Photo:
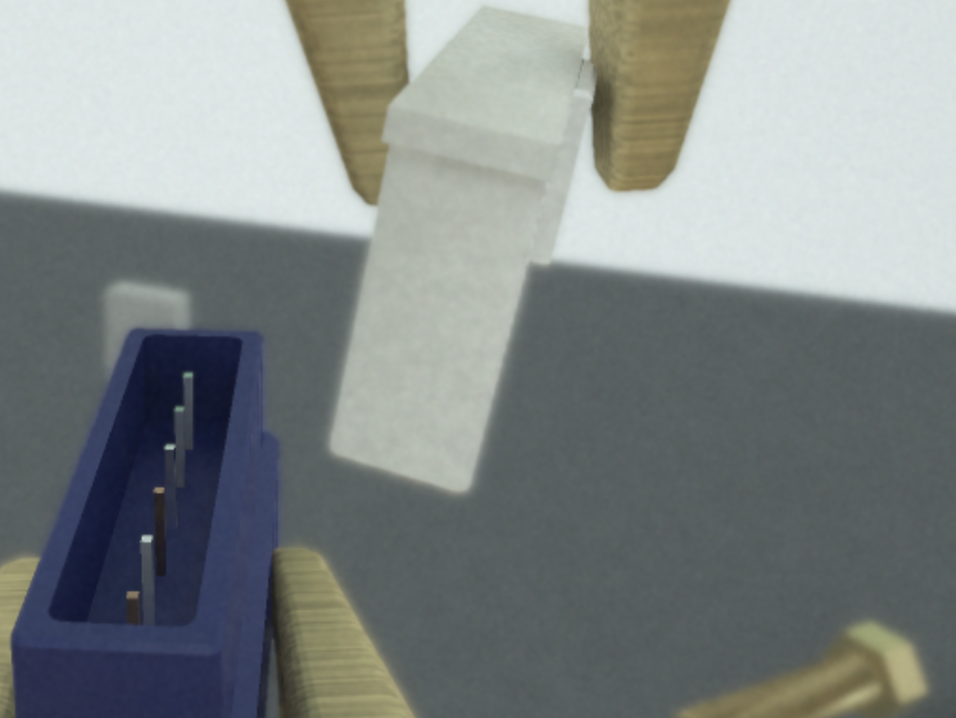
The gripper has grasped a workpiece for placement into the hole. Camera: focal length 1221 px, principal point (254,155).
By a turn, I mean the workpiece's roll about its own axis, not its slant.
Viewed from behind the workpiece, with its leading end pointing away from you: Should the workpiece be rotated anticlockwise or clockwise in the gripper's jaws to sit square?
Anticlockwise
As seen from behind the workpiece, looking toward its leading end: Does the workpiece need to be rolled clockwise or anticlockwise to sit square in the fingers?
Anticlockwise
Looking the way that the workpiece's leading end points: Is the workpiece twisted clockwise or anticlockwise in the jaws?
Clockwise
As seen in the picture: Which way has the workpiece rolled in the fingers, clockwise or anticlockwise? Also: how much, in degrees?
Clockwise, 13 degrees
